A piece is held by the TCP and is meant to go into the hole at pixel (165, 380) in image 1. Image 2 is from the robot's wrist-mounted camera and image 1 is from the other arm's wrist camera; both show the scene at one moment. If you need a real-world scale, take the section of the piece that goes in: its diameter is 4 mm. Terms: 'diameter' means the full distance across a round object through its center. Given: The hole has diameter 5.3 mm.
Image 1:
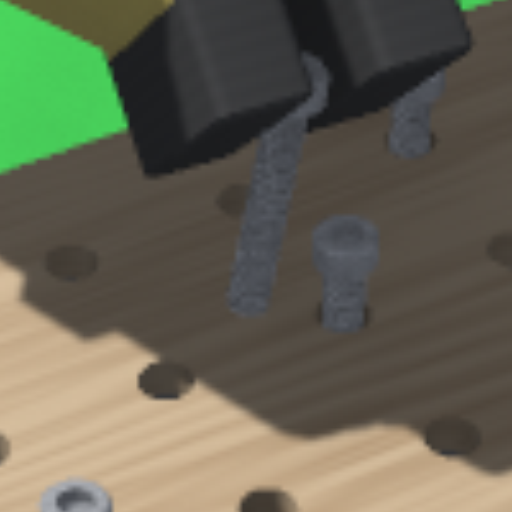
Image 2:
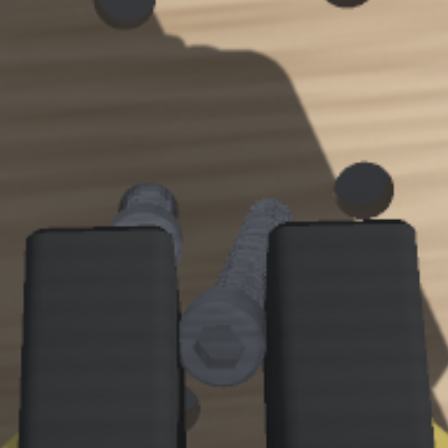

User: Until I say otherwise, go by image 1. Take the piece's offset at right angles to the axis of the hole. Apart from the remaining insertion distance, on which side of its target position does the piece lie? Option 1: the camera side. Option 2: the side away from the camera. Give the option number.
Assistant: 2
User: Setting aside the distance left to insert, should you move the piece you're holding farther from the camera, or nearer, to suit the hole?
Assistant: Nearer
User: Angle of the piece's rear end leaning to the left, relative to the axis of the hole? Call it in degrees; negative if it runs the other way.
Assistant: -9
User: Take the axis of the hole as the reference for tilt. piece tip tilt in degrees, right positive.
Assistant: -9
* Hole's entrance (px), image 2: [363, 190]
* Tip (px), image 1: [247, 304]
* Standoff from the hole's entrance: 6 mm
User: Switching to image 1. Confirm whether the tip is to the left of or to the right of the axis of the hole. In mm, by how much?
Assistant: Right, 8 mm
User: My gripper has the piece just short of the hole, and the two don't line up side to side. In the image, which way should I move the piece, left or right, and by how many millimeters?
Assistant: Left, 8 mm
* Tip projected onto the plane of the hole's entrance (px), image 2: [267, 197]
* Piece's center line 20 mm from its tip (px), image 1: [283, 127]
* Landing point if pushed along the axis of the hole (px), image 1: [246, 352]
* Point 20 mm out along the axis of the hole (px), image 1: [164, 216]
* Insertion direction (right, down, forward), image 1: [0.06, 0.75, 0.65]
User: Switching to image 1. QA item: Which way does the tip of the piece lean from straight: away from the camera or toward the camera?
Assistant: The tip leans 4° toward the camera.
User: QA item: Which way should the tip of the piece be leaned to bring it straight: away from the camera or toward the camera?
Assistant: The tip should be leaned 4° away from the camera.
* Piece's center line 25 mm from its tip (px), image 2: [222, 339]
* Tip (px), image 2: [270, 219]
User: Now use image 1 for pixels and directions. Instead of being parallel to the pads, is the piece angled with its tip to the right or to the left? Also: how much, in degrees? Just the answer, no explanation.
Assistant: Left, 10 degrees
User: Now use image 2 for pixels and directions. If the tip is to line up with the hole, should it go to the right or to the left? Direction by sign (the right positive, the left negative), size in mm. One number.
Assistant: +8
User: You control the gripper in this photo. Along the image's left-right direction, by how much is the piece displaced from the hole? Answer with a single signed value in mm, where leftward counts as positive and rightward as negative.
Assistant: +8 mm
